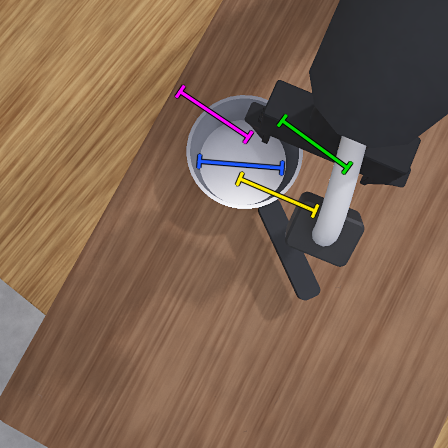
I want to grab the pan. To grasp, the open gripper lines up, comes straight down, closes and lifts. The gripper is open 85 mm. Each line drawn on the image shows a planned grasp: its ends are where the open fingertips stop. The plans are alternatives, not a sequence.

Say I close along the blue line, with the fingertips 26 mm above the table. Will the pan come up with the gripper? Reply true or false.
false

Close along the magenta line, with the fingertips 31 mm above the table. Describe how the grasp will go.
It swings in the fingers, since they grip too far from its center of mass.
